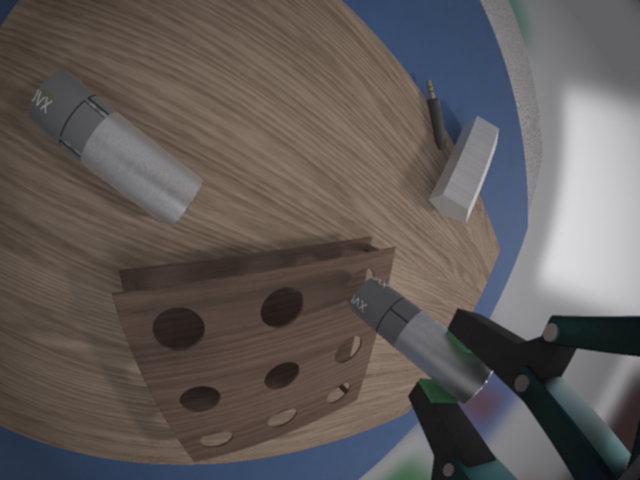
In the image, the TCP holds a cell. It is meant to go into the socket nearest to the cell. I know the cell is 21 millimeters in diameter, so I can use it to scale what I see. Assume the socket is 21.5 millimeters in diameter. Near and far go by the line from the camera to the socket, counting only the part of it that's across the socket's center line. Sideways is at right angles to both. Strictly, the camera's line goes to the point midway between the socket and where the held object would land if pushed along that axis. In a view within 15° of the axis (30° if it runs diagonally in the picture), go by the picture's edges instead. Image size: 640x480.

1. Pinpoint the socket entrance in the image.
x=360, y=287
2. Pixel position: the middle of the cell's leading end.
x=364, y=294
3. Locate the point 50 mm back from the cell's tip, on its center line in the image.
x=445, y=357
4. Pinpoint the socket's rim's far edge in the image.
x=370, y=293
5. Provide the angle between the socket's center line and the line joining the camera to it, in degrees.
52°
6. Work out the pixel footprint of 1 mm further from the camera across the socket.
1.1
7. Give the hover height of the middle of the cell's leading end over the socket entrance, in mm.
8.9 mm
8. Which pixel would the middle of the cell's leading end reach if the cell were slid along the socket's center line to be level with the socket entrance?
x=353, y=286
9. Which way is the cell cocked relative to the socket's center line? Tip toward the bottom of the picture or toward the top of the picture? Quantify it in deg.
Up, 5°
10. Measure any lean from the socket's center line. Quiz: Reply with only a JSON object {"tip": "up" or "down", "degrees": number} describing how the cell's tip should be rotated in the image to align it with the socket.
{"tip": "down", "degrees": 5}
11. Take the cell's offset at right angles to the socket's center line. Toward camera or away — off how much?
5.4 mm toward the camera.
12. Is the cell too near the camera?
Yes
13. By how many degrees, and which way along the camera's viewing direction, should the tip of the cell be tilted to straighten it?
11° away from the camera
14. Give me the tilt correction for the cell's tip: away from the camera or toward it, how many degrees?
Away from the camera, 11°
